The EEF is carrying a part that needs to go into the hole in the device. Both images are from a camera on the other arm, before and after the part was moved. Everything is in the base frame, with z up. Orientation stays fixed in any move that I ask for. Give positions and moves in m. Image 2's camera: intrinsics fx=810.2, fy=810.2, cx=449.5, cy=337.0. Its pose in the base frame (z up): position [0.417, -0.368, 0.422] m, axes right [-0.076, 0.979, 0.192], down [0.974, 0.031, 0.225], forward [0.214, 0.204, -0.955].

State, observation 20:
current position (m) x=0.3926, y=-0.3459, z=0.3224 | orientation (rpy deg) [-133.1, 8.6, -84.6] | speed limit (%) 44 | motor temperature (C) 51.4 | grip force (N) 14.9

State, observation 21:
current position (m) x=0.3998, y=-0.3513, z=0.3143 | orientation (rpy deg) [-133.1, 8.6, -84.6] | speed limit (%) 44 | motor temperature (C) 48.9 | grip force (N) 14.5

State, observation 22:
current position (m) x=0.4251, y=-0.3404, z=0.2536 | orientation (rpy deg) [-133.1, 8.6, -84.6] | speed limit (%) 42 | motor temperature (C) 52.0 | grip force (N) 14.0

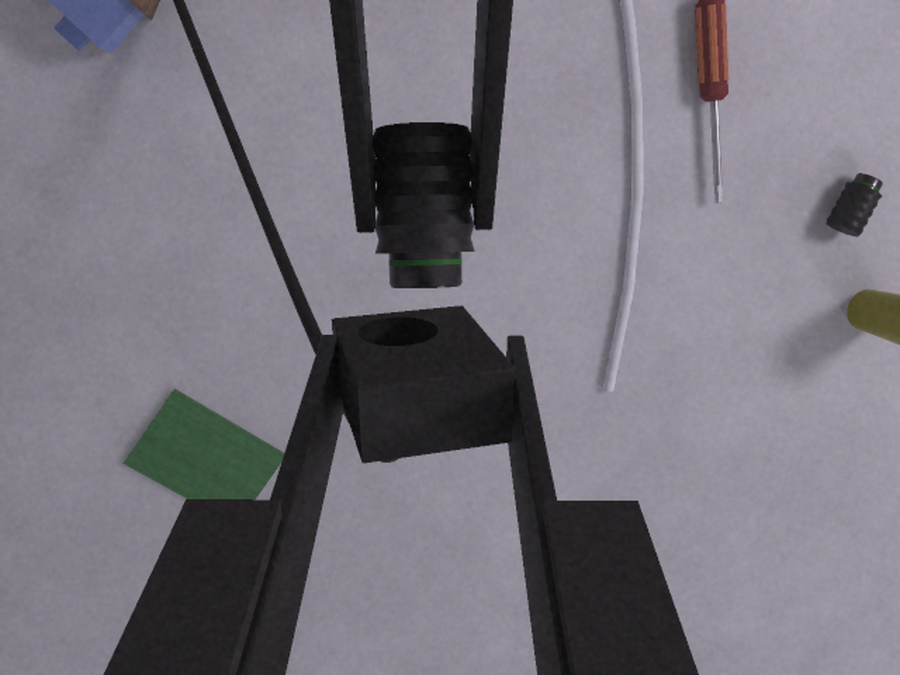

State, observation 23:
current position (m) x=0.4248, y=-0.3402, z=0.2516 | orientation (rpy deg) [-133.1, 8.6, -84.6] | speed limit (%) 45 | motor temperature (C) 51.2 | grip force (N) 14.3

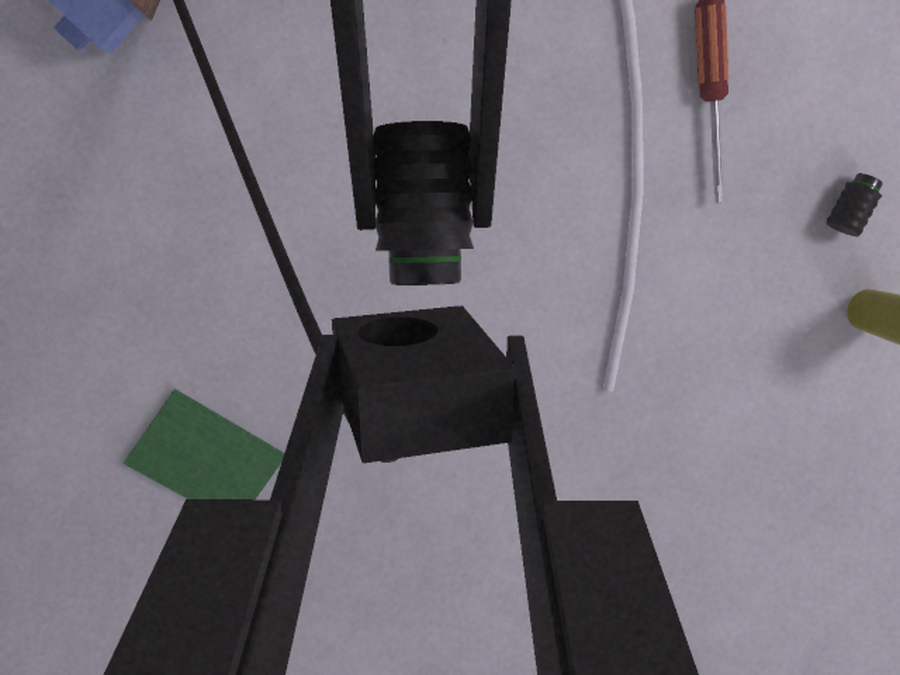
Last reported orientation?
[-133.1, 8.6, -84.6]
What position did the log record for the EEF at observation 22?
x=0.4251, y=-0.3404, z=0.2536
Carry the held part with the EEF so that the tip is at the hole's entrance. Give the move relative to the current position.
x=0.0112, y=-0.0048, z=-0.0033
